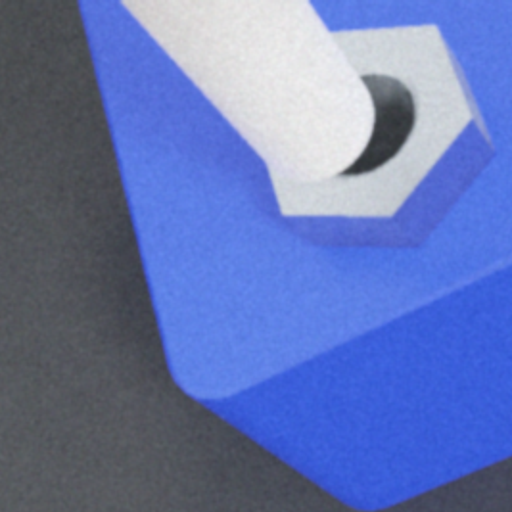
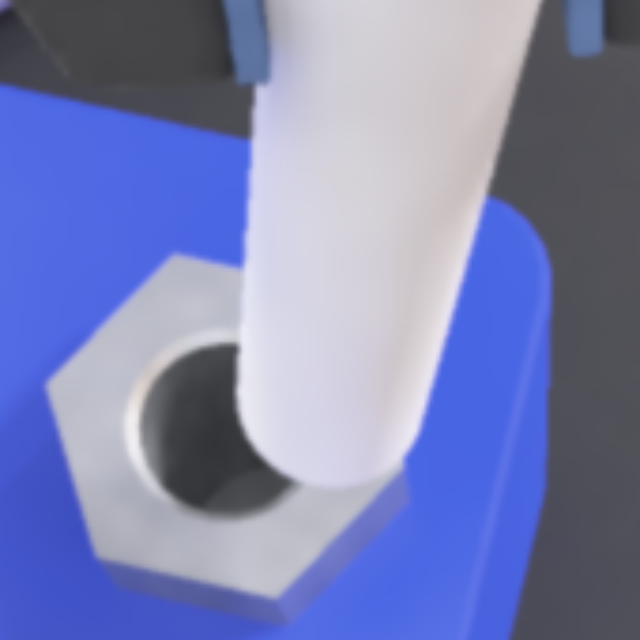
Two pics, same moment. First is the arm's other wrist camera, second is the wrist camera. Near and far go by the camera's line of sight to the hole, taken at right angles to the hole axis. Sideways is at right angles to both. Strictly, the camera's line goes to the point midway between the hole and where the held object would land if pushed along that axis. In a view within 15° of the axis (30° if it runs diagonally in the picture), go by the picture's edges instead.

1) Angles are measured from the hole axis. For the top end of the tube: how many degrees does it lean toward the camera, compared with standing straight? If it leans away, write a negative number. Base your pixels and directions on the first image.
+8°
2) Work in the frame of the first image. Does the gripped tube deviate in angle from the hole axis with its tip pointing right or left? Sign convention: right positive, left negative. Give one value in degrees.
-1
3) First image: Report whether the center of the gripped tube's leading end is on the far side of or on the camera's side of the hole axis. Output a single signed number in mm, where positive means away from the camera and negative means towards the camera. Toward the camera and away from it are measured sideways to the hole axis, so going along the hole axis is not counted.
-6.9
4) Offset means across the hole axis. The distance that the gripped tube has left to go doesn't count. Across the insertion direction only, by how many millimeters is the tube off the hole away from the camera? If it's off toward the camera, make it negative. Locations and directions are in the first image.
-6.9 mm
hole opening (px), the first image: [358, 120]
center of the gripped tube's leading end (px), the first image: [314, 124]
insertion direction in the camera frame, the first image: [0.50, 0.30, 0.81]
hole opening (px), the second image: [224, 425]
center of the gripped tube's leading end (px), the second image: [330, 398]
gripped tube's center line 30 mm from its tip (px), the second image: [379, 112]
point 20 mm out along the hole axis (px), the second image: [169, 286]
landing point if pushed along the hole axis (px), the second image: [348, 470]
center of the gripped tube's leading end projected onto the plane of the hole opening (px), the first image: [371, 192]
